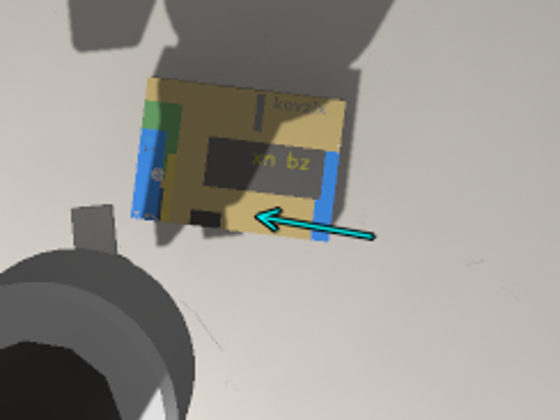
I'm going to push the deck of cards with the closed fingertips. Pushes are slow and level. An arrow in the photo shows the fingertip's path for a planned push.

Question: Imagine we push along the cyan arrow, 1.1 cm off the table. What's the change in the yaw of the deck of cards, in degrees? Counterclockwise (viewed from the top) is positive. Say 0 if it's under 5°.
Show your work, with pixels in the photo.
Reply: The push goes from [371, 236] to [258, 216].
In the photo, it goes mostly left.
The center of mass is at [238, 157].
The push's line passes below the center of mass.
Pushing left, below the center of mass, turns it clockwise.
Answer: -17
